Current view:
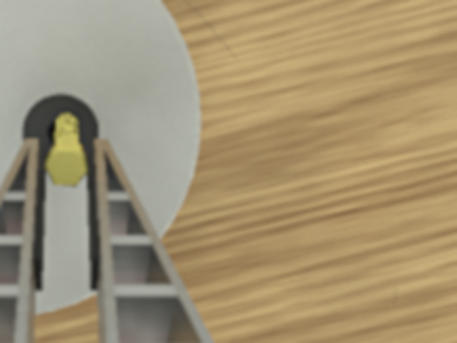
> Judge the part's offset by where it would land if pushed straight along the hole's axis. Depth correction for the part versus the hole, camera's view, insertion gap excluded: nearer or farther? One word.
farther

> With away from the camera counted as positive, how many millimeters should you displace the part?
3.3 mm

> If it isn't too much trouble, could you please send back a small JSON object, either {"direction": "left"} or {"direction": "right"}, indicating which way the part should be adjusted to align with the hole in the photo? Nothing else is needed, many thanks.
{"direction": "left"}

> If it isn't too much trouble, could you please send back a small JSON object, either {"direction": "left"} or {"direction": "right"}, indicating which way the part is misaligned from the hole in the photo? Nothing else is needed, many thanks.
{"direction": "right"}
